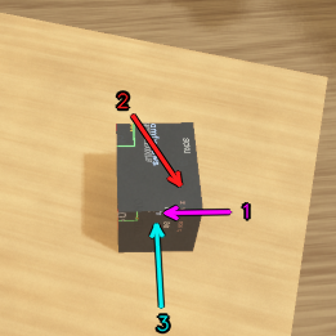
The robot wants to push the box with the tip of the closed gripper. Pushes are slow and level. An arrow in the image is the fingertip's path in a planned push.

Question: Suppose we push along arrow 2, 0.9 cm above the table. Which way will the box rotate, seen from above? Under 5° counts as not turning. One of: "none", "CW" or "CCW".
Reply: CW
